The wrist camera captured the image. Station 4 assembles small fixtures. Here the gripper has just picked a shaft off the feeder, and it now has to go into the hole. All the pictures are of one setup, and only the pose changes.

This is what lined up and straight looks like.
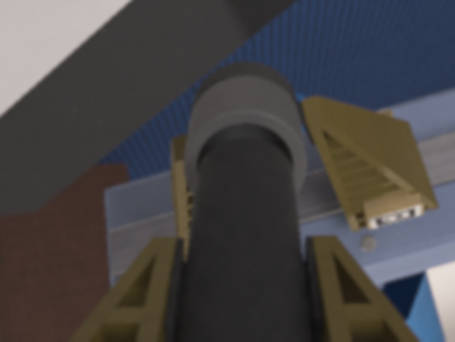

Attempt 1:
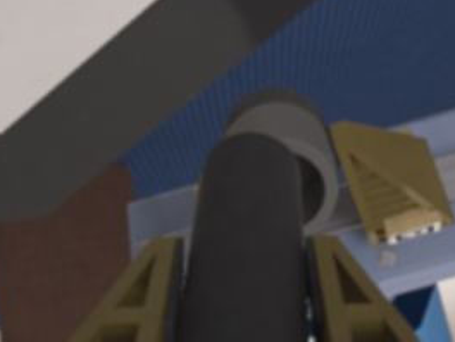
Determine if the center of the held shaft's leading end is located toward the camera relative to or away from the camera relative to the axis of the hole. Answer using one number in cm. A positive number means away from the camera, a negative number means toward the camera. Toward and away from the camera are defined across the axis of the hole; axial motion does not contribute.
-0.99
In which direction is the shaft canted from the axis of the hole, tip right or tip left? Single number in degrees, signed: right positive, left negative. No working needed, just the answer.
2
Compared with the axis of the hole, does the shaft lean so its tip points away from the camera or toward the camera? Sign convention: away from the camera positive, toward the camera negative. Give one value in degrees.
-3
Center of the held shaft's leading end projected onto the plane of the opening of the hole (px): [250, 151]

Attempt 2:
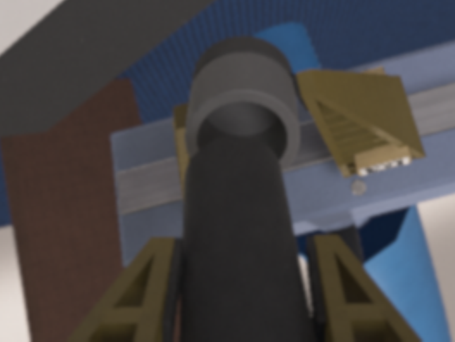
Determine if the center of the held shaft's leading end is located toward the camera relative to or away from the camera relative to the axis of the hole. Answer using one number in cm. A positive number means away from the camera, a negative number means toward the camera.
-0.14
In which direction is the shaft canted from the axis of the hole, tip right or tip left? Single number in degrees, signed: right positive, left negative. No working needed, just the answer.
-4
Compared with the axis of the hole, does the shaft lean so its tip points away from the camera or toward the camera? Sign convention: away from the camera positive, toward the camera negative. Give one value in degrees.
6
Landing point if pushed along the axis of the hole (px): [234, 134]

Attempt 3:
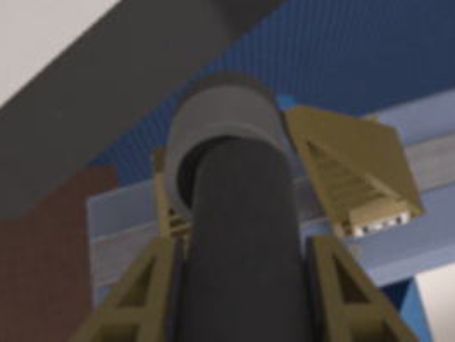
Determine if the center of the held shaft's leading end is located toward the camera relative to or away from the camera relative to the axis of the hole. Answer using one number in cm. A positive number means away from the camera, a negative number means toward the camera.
-0.06
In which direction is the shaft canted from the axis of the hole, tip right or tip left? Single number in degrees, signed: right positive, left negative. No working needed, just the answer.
1
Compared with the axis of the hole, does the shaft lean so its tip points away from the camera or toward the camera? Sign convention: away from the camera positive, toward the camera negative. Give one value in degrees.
0
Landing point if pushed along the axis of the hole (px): [245, 176]

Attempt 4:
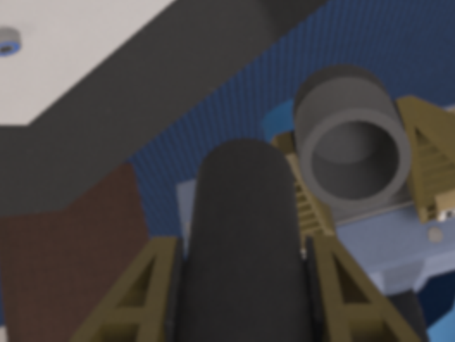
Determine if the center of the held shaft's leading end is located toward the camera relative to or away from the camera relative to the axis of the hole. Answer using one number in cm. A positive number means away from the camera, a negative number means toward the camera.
-0.88
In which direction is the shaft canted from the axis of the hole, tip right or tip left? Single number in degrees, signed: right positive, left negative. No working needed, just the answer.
0
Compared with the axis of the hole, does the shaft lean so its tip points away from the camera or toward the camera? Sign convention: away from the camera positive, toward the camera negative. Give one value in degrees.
0
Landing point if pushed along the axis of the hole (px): [245, 139]

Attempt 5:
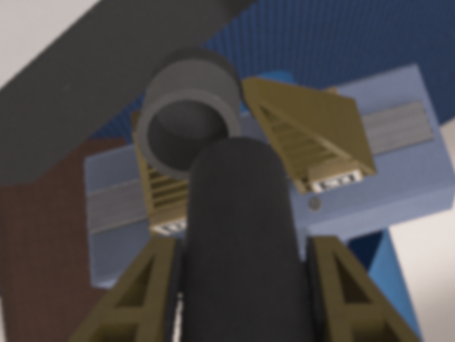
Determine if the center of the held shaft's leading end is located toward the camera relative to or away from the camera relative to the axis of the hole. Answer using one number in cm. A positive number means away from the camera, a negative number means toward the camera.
-0.97
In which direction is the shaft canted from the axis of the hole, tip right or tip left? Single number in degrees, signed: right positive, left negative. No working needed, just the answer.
-3
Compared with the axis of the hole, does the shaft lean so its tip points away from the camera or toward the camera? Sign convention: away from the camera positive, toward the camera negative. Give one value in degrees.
1
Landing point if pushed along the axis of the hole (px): [239, 103]
